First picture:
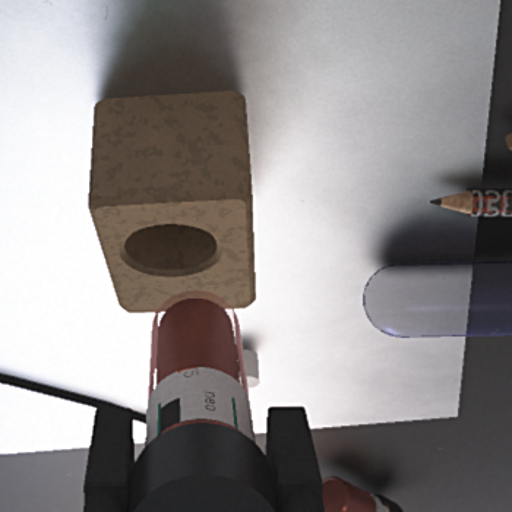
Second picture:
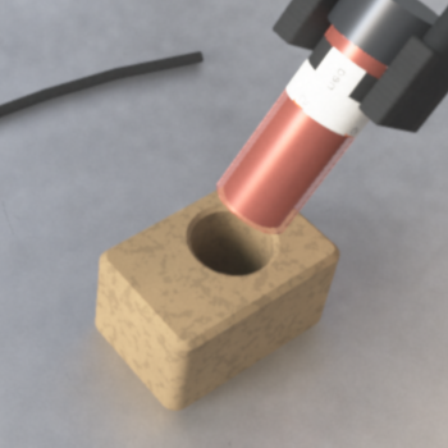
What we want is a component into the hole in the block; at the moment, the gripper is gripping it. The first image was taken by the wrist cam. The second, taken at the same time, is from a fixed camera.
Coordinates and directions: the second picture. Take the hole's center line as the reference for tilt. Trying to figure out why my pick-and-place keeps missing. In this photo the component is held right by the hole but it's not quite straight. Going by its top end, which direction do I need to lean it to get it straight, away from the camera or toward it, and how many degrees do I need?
Toward the camera, 25.4°
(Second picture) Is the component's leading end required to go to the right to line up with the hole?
No
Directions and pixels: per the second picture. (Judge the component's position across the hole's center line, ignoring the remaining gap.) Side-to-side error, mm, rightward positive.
3 mm
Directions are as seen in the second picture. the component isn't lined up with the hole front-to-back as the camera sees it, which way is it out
forward, toward the camera
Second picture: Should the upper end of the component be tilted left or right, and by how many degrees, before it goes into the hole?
Left, 23.1 degrees
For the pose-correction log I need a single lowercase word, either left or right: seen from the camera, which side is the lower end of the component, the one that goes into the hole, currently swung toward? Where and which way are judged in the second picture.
left
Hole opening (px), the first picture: (170, 251)
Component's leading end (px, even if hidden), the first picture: (195, 328)
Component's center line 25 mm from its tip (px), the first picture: (197, 384)
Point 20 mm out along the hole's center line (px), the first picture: (171, 319)
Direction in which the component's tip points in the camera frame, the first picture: [0.00, -0.33, 0.94]
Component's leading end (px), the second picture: (248, 209)
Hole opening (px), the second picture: (232, 239)
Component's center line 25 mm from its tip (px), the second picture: (299, 141)
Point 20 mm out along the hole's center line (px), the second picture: (241, 195)
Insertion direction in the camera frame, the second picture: [-0.01, 0.70, 0.72]
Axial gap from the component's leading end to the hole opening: 21 mm
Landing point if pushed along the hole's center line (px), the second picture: (238, 256)
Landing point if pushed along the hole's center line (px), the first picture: (193, 255)
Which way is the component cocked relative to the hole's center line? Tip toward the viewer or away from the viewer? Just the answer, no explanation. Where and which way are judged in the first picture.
Away
